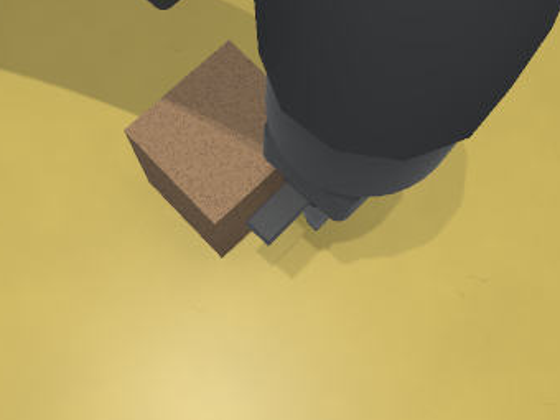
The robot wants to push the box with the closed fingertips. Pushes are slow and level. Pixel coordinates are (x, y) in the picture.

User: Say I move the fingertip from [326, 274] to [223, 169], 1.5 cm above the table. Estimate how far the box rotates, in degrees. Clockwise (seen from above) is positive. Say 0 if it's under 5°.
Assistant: 0
